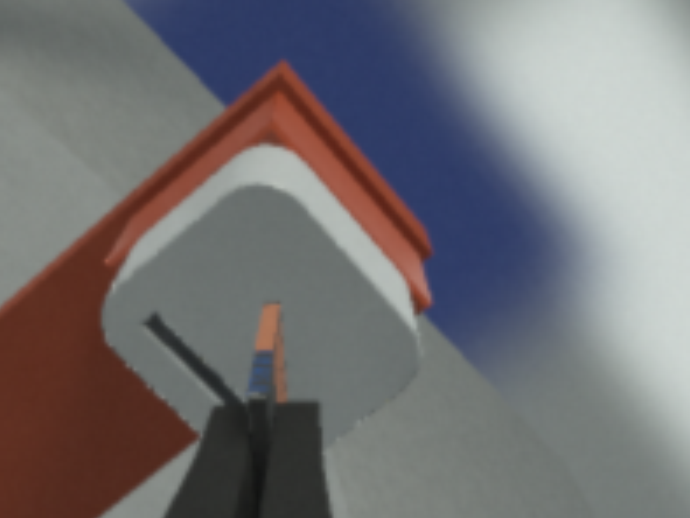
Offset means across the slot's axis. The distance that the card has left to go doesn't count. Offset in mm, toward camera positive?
8 mm
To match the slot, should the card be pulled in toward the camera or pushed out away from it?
Pushed out
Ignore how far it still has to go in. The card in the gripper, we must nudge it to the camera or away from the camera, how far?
Away from the camera, 8 mm.
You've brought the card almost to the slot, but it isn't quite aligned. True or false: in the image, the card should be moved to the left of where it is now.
True
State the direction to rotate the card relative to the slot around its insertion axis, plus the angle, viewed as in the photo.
counterclockwise, 37°
